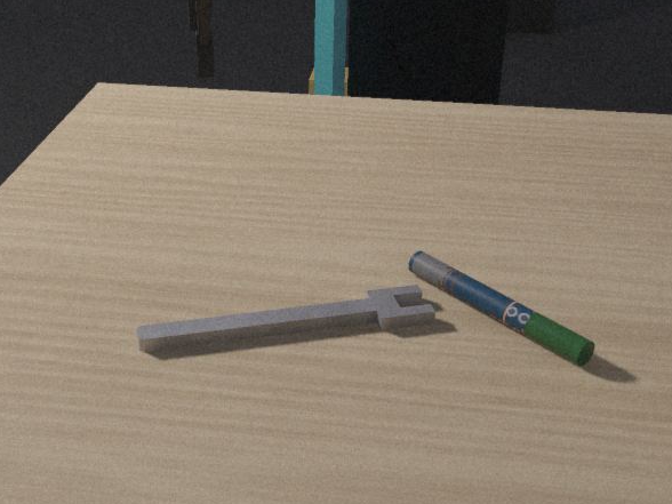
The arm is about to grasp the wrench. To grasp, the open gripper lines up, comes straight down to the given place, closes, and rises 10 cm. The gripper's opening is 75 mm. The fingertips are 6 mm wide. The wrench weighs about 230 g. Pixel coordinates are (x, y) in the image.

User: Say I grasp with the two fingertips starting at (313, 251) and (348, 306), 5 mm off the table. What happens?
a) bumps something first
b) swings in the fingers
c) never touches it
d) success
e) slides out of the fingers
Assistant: a
